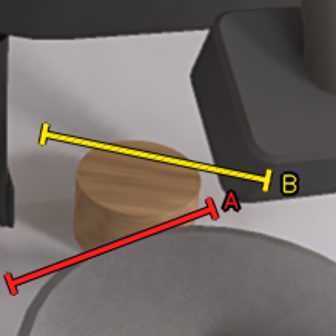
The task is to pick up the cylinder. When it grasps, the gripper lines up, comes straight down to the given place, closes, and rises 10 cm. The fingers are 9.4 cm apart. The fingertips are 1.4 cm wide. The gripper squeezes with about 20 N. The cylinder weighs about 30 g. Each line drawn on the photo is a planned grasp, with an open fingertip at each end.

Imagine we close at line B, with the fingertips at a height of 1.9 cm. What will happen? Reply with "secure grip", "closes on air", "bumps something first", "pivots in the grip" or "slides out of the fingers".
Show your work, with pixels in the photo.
Open fingertips: [44, 134] and [267, 180]
Way in: clear.
The fingers overlap it by 0.8 cm from their tips.
They meet a corner or a slope.
That's too steep for friction to hold.
Answer: slides out of the fingers
